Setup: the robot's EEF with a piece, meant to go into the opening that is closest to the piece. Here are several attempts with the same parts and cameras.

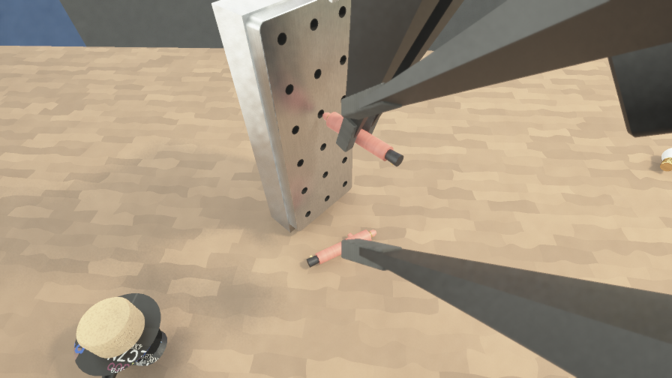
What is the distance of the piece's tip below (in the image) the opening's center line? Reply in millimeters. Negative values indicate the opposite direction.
-0.6

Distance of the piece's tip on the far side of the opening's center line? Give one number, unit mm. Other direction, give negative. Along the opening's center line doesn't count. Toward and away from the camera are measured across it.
-3.3

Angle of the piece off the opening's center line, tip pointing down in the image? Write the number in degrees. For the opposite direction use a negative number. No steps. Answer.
-2.4
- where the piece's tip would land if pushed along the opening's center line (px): (318, 112)

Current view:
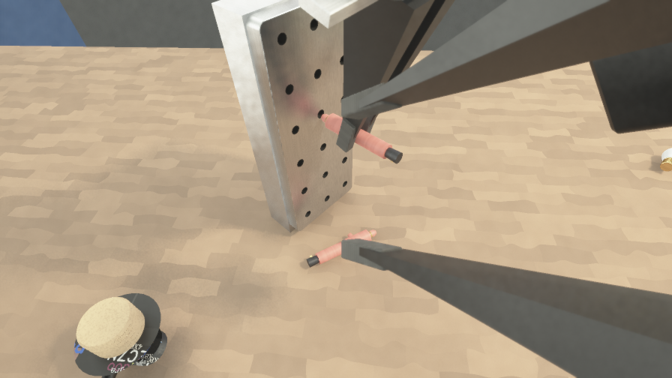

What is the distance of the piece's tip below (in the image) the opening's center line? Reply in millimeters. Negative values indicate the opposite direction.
1.1

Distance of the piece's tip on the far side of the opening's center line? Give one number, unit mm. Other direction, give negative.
1.6

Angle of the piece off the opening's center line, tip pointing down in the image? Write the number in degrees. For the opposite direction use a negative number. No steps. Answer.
0.0
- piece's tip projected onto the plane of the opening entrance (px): (321, 115)

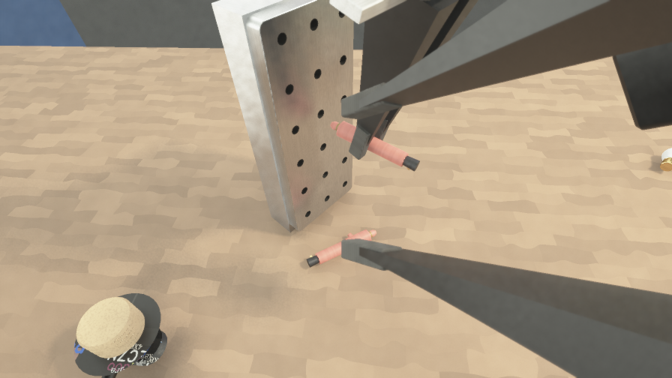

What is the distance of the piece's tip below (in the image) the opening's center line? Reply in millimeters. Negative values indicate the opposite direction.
2.8

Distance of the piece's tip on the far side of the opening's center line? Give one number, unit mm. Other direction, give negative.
2.6
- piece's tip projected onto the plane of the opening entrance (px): (320, 118)

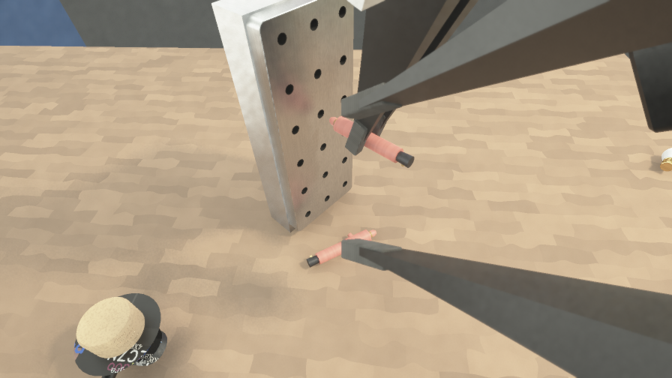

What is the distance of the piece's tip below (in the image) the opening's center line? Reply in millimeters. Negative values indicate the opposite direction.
0.1

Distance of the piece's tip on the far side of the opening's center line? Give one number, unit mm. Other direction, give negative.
0.1

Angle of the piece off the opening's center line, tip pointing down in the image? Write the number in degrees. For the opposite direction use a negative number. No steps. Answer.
0.3
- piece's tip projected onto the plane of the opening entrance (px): (320, 114)

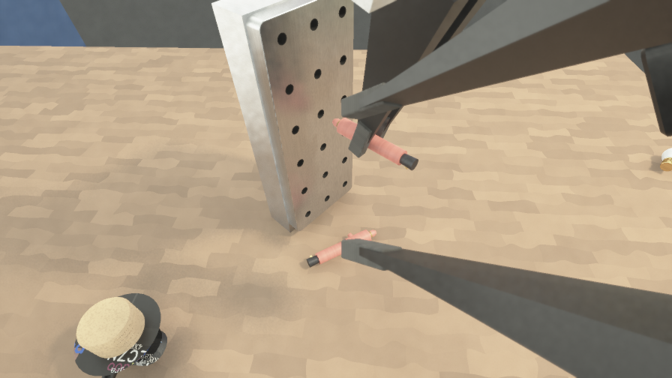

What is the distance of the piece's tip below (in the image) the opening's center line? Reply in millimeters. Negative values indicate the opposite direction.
0.0

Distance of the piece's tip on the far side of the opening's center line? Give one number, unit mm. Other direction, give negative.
0.0

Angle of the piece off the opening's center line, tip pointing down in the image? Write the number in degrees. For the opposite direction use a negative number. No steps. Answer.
0.0
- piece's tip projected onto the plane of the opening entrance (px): (320, 113)
